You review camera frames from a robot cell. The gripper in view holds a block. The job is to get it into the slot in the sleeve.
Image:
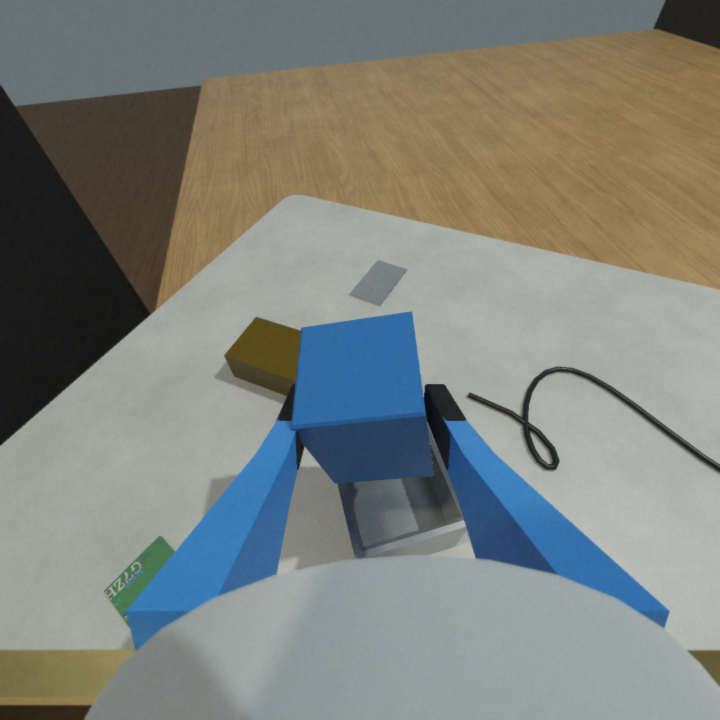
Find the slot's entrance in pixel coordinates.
(396, 480)

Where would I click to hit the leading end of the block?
(381, 434)

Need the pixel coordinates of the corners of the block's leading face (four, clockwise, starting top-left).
(339, 400), (420, 391), (431, 474), (337, 481)

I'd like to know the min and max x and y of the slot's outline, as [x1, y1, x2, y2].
[338, 426, 462, 545]

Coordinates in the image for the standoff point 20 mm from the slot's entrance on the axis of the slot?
(398, 463)

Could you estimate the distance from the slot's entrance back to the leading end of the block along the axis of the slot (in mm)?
27.9

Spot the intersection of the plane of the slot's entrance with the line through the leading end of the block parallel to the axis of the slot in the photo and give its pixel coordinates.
(380, 460)

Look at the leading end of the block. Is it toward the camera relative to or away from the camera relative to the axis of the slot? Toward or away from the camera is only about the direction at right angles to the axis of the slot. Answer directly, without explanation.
Away

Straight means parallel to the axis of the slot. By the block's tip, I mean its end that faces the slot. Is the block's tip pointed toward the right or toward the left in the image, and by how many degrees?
Toward the right, 9°

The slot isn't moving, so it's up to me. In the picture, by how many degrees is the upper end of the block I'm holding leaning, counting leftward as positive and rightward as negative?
9°

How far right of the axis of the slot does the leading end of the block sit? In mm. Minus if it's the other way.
-8.1

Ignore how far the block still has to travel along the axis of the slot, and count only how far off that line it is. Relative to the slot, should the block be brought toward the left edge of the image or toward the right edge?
It should be brought toward the right edge.

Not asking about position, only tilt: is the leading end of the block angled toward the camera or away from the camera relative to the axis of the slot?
Away

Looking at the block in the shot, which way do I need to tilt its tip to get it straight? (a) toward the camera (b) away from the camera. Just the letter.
a

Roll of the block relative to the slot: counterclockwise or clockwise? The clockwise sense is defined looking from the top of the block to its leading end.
Clockwise

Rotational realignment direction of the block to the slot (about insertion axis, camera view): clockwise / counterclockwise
counterclockwise
